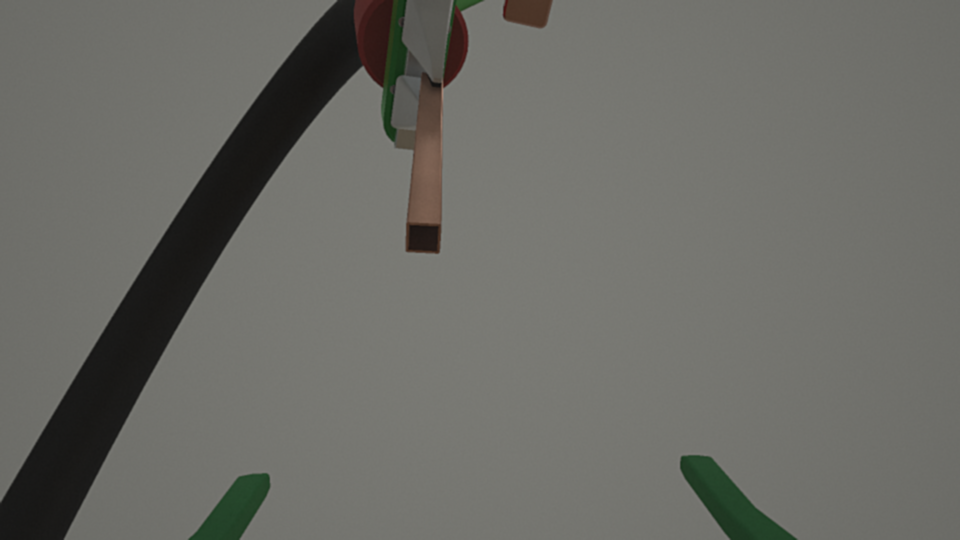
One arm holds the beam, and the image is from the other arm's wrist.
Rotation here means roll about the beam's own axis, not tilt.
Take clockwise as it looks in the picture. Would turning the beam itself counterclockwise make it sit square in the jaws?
no
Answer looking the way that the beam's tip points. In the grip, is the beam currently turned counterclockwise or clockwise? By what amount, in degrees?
clockwise, 6.3 deg
